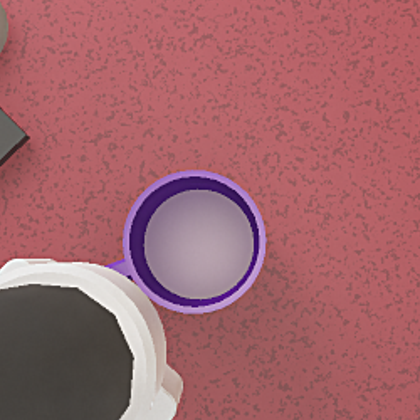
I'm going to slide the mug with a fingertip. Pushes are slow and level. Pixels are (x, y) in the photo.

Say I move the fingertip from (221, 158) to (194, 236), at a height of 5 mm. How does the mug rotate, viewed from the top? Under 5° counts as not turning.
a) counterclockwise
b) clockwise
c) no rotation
c
